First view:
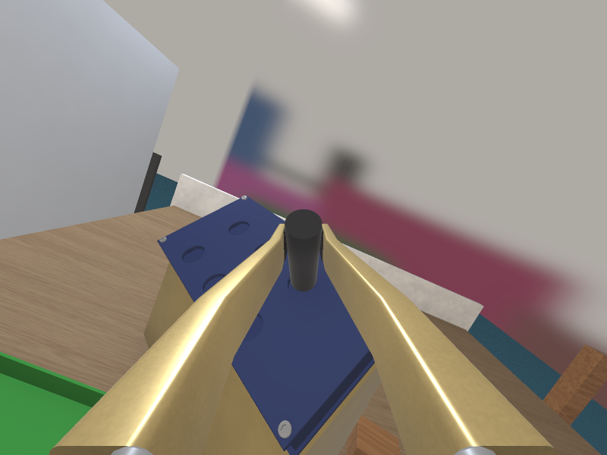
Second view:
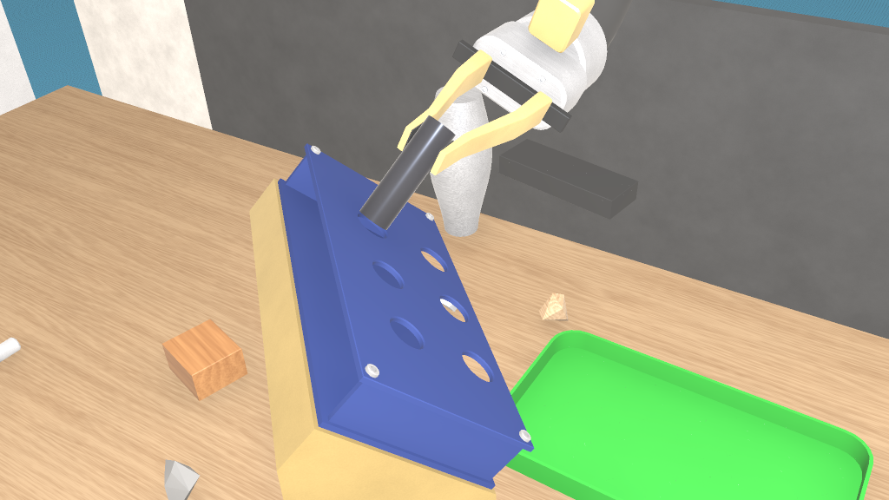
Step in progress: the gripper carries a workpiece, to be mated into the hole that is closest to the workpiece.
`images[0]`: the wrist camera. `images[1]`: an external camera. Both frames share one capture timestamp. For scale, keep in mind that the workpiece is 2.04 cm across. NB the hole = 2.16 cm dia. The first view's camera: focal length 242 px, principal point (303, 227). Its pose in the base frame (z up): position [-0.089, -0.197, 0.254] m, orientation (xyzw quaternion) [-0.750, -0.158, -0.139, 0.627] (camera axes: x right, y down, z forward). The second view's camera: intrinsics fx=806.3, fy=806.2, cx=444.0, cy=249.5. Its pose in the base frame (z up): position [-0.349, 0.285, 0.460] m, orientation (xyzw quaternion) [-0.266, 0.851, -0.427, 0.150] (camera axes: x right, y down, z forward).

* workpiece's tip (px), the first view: (303, 279)
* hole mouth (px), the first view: (301, 282)
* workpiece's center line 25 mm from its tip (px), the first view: (303, 263)
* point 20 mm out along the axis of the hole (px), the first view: (298, 265)
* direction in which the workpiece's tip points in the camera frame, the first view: [0.00, 0.59, 0.80]
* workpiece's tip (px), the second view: (373, 220)
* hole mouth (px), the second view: (372, 225)
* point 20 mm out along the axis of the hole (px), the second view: (392, 201)
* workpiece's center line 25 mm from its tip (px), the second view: (397, 187)
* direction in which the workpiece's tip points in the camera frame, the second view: [-0.59, 0.80, 0.07]
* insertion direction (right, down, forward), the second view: [-0.63, 0.71, 0.32]
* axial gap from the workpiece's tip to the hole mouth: 2.8 mm
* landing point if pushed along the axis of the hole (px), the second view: (370, 223)
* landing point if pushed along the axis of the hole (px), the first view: (303, 281)
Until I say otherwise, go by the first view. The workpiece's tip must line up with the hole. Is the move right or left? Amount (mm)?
1.8 mm left
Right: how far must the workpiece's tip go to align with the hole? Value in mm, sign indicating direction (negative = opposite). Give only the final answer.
-1.8
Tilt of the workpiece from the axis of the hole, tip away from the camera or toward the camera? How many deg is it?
15 degrees away
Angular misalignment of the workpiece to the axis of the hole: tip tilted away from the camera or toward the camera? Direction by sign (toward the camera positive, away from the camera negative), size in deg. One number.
-15
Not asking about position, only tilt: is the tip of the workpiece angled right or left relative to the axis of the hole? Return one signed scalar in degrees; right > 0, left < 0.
-5
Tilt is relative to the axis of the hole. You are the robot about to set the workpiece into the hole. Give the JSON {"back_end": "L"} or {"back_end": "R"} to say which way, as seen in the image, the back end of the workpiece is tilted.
{"back_end": "R"}
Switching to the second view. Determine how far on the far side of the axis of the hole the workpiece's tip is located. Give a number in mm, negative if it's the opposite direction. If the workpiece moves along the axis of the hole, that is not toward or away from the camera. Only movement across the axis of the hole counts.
-0.5
